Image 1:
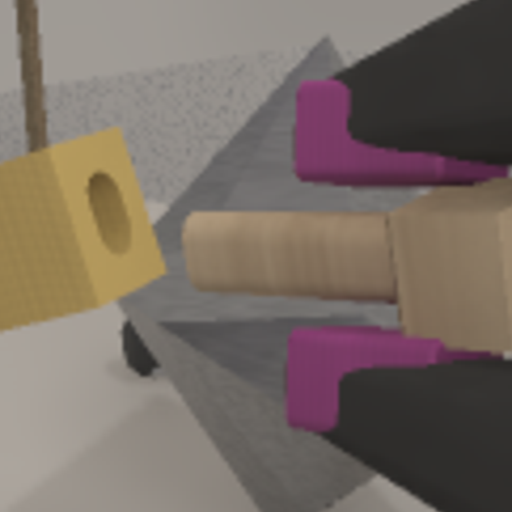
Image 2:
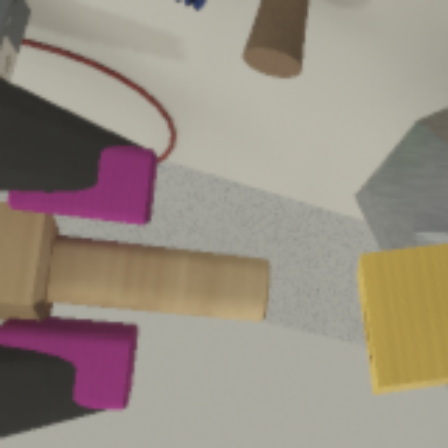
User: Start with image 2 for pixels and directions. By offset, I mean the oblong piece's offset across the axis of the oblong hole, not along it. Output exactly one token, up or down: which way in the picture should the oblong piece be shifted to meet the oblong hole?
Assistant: down

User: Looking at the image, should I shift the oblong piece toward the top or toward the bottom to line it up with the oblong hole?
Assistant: Shift it toward the bottom of the image.

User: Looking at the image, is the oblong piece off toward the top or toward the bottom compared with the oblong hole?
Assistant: It's off toward the top of the image.

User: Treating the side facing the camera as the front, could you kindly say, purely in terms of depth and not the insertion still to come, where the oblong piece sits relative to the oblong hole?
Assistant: In front of it

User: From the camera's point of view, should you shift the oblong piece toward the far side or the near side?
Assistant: The far side

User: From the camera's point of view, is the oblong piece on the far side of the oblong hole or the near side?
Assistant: The near side

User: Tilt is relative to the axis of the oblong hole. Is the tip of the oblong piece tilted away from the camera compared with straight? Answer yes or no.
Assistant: yes

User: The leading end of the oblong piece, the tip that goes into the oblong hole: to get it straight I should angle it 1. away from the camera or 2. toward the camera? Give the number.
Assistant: 2

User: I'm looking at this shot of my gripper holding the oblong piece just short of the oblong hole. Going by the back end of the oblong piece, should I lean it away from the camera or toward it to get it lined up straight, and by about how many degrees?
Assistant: Away from the camera, 10°

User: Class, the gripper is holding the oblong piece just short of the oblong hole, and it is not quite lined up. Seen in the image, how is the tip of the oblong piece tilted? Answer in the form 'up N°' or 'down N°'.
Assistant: down 13°

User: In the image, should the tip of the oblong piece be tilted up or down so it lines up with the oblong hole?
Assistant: up

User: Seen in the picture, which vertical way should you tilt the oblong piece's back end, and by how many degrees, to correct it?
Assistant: Down, 13°
